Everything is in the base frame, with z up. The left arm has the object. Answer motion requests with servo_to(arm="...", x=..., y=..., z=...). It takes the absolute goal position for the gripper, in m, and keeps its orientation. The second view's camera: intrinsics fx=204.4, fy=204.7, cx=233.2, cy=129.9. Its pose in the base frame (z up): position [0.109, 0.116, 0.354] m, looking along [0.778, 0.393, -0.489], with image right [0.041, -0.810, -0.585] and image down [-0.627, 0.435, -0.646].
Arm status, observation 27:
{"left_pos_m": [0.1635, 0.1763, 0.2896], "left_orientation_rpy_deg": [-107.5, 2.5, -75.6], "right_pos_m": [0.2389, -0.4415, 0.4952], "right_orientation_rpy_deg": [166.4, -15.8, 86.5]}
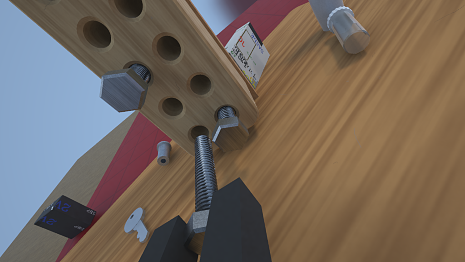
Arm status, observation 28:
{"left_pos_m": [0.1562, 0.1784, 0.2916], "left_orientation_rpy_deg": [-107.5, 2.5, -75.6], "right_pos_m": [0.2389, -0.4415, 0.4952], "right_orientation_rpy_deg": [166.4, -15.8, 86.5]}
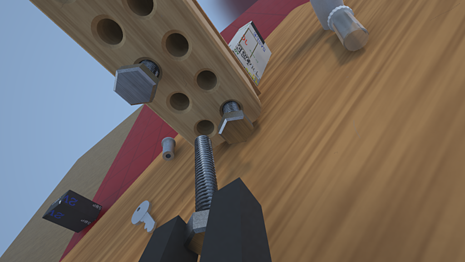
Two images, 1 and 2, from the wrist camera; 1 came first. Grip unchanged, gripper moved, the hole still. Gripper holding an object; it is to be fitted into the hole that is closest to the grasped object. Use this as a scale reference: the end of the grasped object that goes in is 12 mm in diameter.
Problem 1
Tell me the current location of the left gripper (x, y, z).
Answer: [0.1562, 0.1784, 0.2916]
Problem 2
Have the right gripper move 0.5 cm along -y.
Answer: servo_to(arm="right", x=0.2389, y=-0.4465, z=0.4952)
